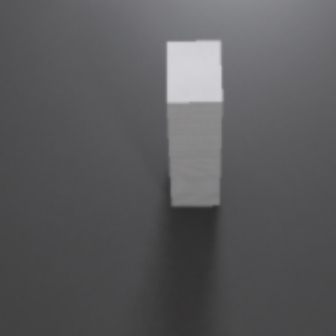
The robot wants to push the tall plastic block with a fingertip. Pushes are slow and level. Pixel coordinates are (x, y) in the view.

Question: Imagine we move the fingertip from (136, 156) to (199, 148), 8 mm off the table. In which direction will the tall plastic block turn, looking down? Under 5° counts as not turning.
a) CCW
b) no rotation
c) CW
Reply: c

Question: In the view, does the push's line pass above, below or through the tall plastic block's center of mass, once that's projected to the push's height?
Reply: Above it

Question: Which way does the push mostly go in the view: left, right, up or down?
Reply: right
